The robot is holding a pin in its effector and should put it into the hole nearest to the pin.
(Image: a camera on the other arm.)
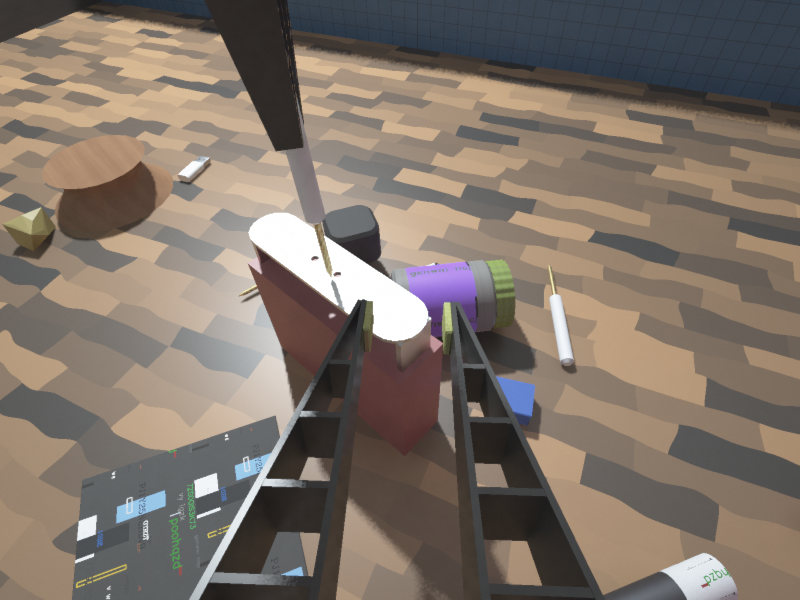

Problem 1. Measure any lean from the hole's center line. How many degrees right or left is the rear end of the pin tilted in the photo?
2° left.
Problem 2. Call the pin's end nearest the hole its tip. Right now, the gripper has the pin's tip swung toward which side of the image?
Right
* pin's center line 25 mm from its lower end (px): x=320, y=236
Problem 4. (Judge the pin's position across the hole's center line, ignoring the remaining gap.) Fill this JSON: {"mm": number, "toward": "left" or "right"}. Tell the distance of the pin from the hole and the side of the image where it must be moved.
{"mm": 3.1, "toward": "right"}
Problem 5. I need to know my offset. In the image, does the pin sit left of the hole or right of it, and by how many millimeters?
Left of it, 3.1 mm
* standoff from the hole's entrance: 0.2 mm
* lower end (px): x=331, y=277
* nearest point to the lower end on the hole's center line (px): x=337, y=274
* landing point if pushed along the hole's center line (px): x=331, y=277
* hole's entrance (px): x=337, y=274
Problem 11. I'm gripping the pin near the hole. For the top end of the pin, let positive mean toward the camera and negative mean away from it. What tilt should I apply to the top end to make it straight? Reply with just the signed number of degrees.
2
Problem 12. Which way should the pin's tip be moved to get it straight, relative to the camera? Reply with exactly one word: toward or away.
away
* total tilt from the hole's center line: 3°
